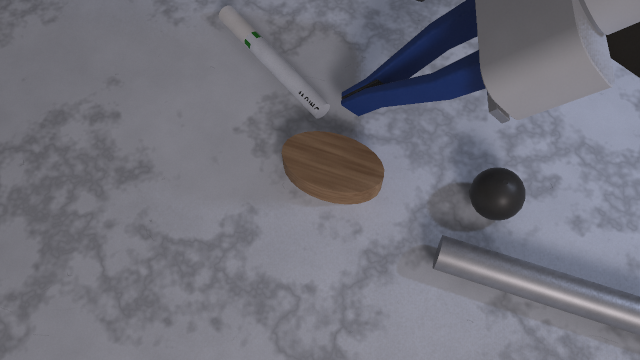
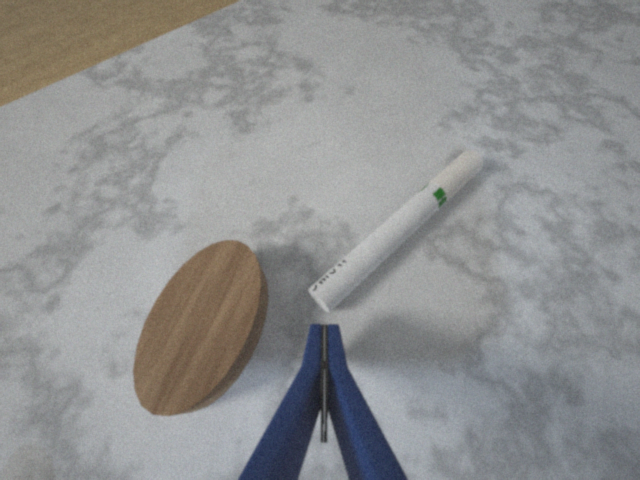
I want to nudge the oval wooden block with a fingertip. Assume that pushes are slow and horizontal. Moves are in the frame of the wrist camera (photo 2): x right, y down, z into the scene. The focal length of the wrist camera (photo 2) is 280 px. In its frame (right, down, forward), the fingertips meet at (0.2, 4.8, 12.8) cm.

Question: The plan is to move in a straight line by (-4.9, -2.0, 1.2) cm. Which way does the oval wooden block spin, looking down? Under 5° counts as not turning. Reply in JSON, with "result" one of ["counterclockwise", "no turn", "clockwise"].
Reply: {"result": "counterclockwise"}

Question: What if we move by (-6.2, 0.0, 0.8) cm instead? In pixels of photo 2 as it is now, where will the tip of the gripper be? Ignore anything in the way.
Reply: (196, 338)
